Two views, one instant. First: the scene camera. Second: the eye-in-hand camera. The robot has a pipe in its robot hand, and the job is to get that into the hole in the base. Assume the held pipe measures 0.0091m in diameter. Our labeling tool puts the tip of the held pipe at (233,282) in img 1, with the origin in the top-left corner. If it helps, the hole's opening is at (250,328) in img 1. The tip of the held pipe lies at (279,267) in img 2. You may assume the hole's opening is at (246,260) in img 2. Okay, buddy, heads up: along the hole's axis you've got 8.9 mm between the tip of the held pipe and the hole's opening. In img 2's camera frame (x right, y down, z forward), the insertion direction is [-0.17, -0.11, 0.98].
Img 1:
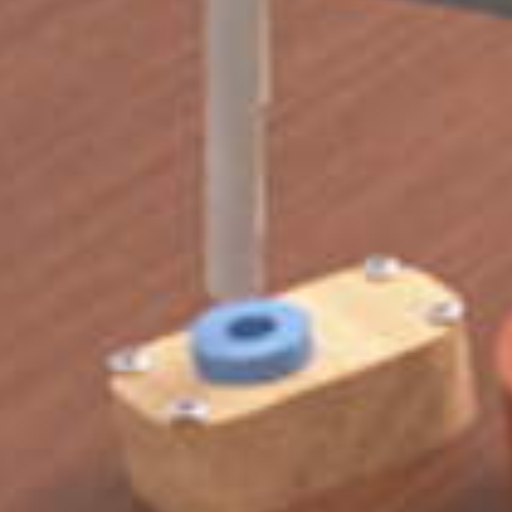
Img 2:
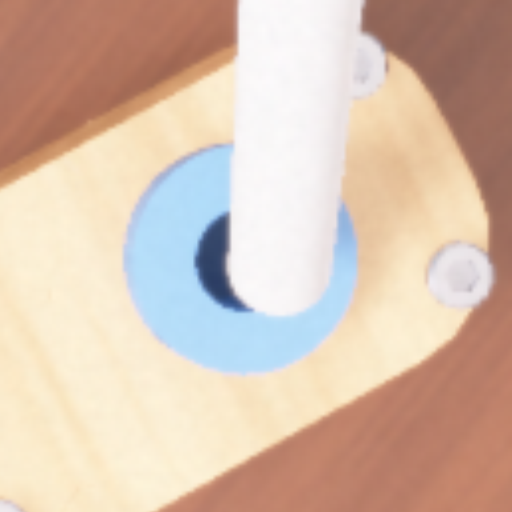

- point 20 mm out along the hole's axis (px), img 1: (232,223)
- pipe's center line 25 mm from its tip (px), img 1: (234,193)
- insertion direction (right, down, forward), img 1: [0.08, 0.87, 0.49]
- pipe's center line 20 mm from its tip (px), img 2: (287,168)
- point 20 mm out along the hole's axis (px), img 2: (289,273)
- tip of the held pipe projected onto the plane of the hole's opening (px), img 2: (261,262)
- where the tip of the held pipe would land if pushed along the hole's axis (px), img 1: (241,328)
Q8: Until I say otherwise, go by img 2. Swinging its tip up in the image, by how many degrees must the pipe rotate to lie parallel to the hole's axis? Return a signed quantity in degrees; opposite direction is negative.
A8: +27
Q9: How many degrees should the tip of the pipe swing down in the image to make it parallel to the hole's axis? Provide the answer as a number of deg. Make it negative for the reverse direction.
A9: -27
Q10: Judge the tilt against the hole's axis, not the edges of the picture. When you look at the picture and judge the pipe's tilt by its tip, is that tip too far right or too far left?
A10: The tip is too far right.
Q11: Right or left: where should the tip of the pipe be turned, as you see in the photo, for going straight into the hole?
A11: left
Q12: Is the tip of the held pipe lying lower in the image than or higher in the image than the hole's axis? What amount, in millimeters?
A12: lower, 0.2 mm
